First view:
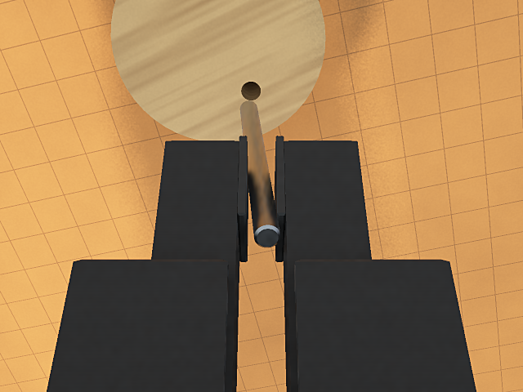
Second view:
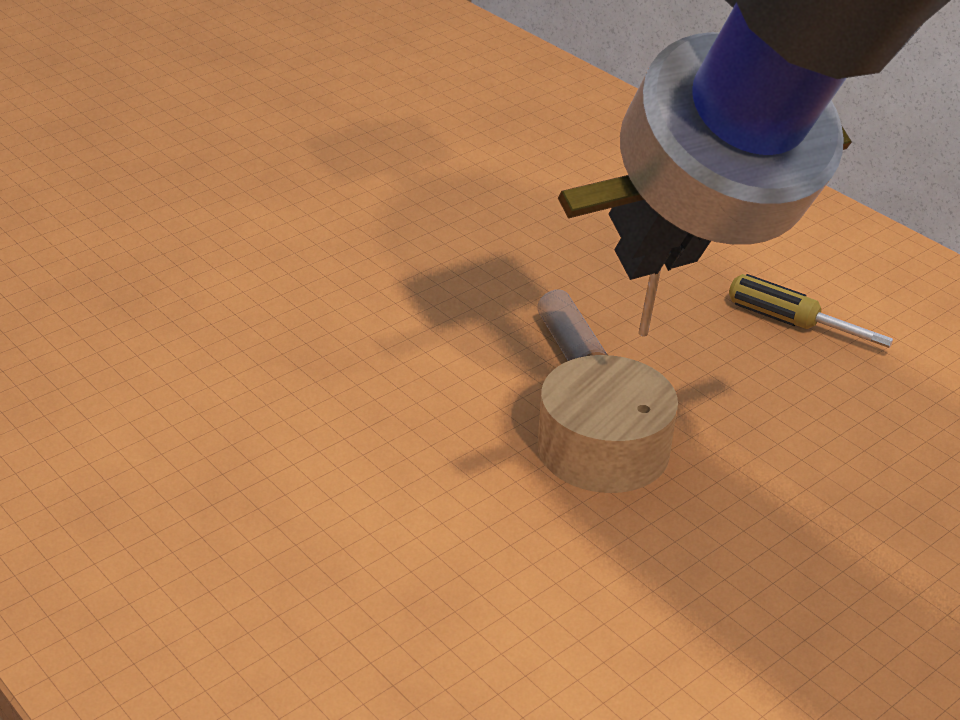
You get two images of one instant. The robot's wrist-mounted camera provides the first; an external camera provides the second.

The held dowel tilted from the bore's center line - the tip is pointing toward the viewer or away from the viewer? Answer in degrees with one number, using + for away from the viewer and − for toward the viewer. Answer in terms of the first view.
0
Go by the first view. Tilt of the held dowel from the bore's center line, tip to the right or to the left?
Left
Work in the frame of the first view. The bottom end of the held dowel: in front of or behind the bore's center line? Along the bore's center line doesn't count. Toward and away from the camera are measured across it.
In front
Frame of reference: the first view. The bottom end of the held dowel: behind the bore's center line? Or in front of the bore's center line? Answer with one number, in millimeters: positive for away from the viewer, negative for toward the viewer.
-8
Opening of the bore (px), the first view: [251, 91]
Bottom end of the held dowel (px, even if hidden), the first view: [248, 108]
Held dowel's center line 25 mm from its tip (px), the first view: [254, 148]
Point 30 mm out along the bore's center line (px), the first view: [249, 127]
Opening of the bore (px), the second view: [643, 408]
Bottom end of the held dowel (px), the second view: [643, 334]
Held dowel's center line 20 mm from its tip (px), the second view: [650, 297]
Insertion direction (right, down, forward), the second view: [-0.04, 0.79, 0.61]
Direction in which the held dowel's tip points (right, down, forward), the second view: [-0.10, 0.81, 0.58]
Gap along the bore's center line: 37 mm
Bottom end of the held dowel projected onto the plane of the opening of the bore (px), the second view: [634, 399]
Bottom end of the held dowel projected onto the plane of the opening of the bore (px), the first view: [250, 65]
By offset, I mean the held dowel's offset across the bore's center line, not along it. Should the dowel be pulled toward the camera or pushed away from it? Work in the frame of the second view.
pulled
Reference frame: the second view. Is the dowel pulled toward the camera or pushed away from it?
pushed
